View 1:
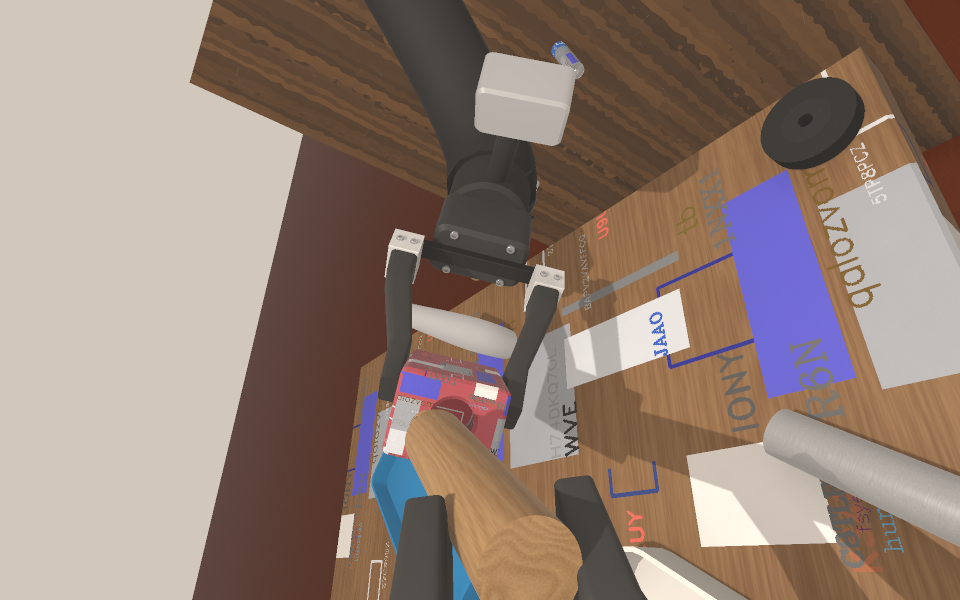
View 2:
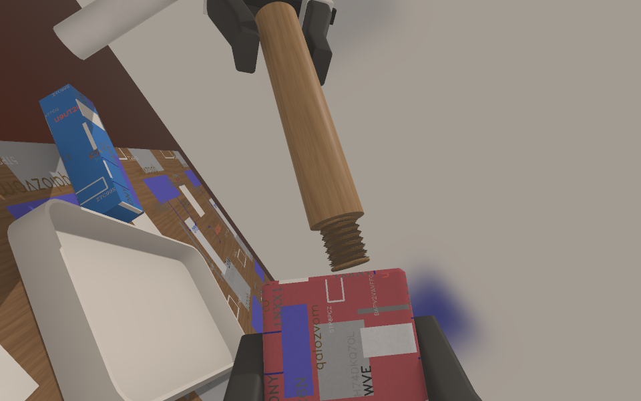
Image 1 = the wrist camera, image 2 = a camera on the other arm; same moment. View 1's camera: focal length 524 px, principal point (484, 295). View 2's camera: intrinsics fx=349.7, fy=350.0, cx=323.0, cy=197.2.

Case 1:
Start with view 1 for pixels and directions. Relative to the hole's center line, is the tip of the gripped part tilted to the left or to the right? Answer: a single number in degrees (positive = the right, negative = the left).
-11

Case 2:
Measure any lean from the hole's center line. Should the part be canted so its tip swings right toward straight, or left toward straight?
Right

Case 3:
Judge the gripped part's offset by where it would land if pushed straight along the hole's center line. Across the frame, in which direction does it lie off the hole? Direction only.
left

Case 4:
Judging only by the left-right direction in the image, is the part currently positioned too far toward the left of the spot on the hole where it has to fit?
Yes

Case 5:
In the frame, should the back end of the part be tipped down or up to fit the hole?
down

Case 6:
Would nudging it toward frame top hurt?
No
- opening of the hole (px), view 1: (452, 420)
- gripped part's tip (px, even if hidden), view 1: (427, 429)
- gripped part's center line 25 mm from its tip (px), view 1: (438, 444)
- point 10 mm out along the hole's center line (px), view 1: (452, 427)
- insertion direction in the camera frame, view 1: [-0.06, -0.02, 1.00]
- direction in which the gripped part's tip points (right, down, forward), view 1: [-0.26, 0.03, 0.97]
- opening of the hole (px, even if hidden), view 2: (327, 282)
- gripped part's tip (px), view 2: (350, 266)
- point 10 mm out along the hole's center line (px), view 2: (325, 255)
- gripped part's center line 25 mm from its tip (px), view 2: (332, 205)
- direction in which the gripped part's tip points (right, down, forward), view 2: [0.28, 0.92, -0.27]
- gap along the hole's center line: 5.5 mm
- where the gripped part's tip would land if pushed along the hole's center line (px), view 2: (352, 281)
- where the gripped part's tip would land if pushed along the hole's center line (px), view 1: (428, 425)

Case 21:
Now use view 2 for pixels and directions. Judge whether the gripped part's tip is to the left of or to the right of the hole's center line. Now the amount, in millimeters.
9.2 mm right

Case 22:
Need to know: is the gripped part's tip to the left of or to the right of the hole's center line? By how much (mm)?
9.2 mm right
